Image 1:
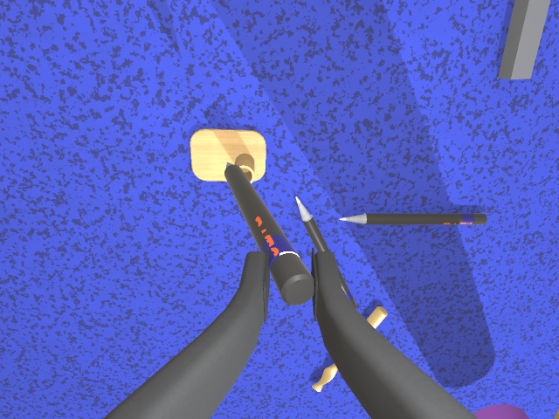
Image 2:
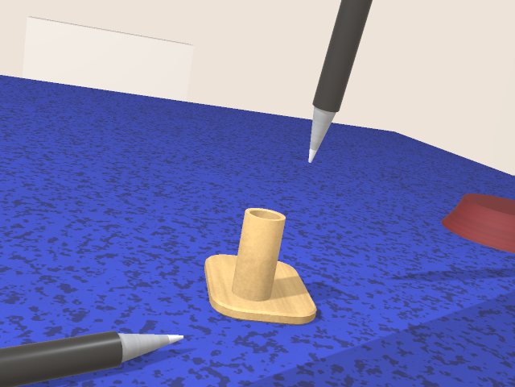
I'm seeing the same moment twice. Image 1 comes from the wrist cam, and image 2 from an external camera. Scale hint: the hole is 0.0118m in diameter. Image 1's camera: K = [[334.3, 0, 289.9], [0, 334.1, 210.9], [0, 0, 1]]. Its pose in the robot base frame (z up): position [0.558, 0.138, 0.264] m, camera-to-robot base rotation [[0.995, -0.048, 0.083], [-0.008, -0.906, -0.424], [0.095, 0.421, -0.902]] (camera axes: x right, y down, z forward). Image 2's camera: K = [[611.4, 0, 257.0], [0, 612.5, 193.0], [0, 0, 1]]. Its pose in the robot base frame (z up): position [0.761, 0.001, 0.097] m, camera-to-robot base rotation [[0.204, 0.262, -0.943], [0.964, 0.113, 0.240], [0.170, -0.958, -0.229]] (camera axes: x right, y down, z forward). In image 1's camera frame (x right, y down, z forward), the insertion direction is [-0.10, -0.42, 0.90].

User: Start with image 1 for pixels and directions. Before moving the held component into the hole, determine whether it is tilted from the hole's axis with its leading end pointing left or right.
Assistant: Left
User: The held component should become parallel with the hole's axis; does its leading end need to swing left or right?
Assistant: Right
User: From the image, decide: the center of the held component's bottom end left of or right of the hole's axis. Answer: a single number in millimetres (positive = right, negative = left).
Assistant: -11.8
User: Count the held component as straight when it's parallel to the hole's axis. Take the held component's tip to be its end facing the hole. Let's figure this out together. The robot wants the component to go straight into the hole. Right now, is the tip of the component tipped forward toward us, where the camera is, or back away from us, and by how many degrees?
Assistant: Back away from us, 3.8 degrees.
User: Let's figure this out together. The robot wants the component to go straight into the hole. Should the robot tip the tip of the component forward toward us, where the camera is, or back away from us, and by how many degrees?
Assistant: Forward toward us, 3.8 degrees.
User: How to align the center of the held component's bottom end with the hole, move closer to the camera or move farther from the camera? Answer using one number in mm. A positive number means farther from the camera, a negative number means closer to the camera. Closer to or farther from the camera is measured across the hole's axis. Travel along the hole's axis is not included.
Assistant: 13.8
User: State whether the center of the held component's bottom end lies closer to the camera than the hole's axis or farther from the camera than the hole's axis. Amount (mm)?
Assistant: Closer, 13.8 mm
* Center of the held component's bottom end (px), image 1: (227, 162)
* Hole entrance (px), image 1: (243, 176)
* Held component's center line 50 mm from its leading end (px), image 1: (242, 188)
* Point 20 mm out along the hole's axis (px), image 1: (242, 186)
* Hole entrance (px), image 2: (265, 214)
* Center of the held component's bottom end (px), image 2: (309, 162)
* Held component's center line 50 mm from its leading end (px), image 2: (346, 35)
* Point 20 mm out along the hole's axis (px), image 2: (274, 162)
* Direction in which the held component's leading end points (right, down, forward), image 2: [-0.23, 0.88, 0.42]
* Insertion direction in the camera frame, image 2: [-0.17, 0.96, 0.23]
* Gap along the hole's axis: 20.5 mm
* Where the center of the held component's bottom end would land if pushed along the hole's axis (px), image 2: (300, 212)
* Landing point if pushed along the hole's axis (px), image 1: (229, 154)
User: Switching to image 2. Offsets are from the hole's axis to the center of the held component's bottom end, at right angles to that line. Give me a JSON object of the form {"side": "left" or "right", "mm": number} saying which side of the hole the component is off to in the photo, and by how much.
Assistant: {"side": "right", "mm": 13.0}
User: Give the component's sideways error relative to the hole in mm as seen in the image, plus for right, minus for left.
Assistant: +13.0 mm
